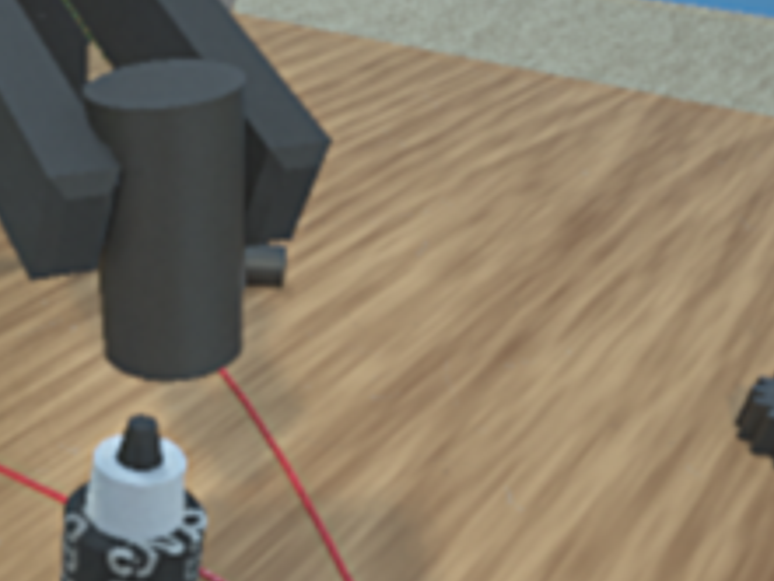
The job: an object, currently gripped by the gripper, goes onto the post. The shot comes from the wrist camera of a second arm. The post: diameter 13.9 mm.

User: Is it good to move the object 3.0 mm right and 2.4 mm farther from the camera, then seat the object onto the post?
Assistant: No. That move goes the wrong way. Swing the object's top 7 degrees right, pivoting on its lower end. Shift the object 3.0 mm left and 2.4 mm farther from the camera. Then push it straight on.
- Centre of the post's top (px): (142, 421)
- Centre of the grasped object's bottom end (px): (173, 348)
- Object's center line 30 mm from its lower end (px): (164, 108)
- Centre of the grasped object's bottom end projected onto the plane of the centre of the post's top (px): (164, 433)
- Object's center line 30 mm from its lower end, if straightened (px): (197, 107)
